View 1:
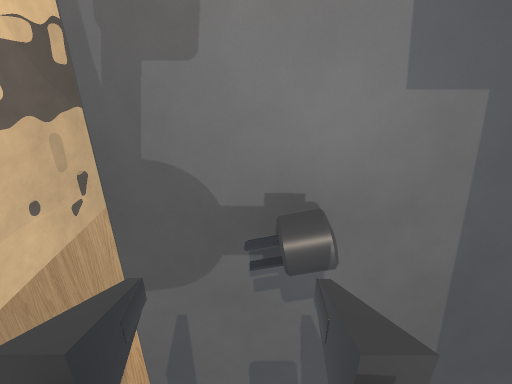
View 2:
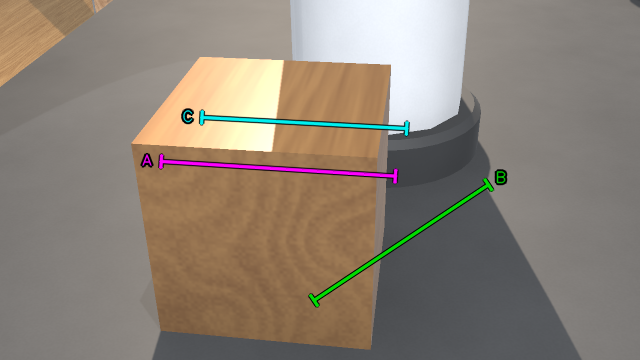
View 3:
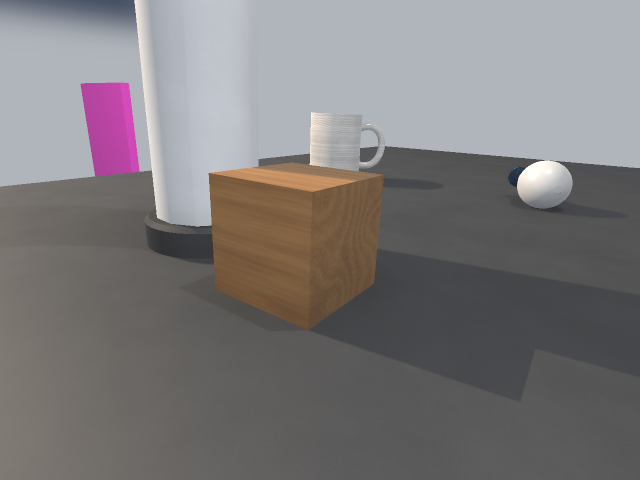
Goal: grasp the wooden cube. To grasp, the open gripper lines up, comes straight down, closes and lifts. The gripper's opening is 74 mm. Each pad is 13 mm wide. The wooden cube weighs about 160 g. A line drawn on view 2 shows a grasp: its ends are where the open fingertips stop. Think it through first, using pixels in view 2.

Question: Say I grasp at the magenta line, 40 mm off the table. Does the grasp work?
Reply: Open fingertips: (161, 161) and (395, 176)
Way in: clear.
The fingers overlap it by 24 mm from their tips.
Width at the pads: 63 mm
Once gripped, the pads press on it head-on.
Weight: about 160 g
Center of mass: (279, 193), 2 mm horizontally from the middle of where it's gripped
The pads can hold that.
Answer: Yes
